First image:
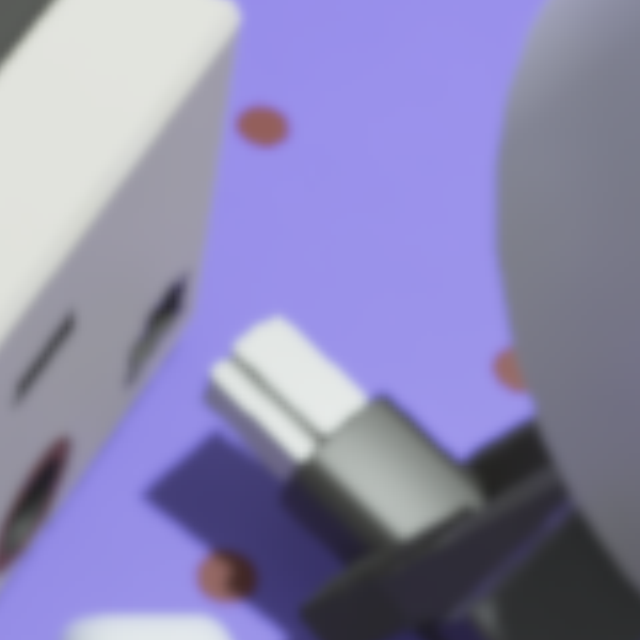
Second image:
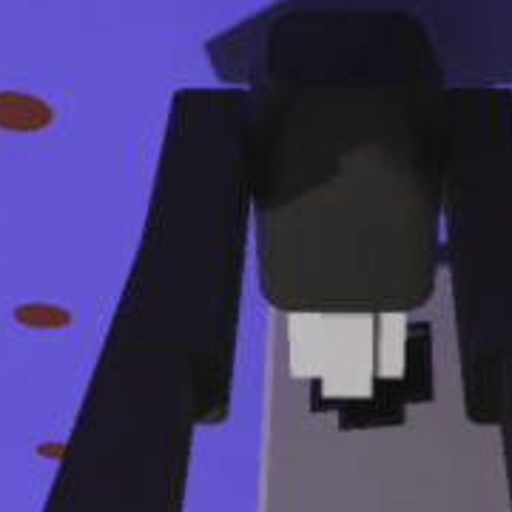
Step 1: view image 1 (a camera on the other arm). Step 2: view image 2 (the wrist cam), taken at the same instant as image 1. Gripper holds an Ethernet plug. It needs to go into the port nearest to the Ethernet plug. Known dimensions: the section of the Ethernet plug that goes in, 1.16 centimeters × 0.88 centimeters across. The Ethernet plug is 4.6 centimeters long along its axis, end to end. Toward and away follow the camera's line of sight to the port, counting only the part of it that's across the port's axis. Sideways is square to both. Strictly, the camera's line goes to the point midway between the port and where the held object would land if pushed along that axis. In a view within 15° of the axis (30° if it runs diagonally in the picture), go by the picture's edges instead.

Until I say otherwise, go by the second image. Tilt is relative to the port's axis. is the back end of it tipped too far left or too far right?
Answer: right
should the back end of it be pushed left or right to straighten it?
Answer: left
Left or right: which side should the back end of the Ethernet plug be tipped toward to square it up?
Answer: Left
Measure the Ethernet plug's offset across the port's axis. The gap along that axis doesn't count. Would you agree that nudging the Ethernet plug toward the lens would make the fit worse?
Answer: Yes
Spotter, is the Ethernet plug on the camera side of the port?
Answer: Yes
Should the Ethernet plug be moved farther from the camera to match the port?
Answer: Yes
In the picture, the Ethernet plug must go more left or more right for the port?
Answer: More right
